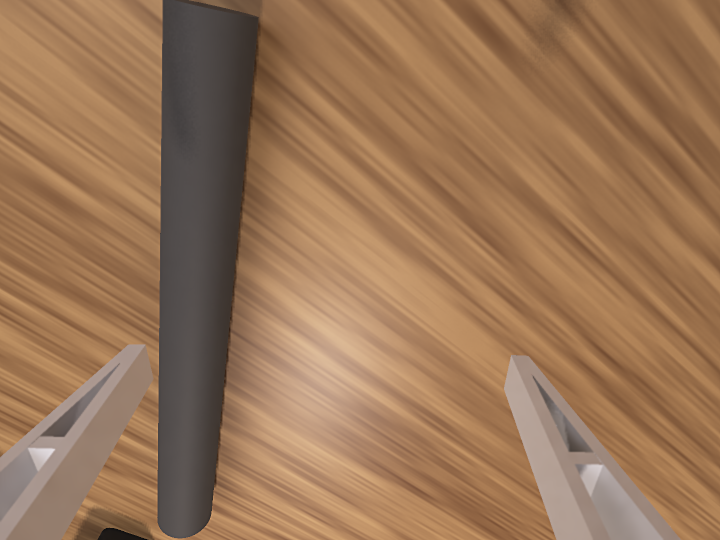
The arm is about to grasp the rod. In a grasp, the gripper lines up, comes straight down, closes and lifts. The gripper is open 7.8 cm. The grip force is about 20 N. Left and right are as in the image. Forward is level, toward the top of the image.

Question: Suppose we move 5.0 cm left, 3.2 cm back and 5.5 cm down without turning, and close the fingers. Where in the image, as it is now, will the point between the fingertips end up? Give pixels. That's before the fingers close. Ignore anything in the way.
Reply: [201, 337]

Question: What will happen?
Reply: It's held firmly, and lifts cleanly.
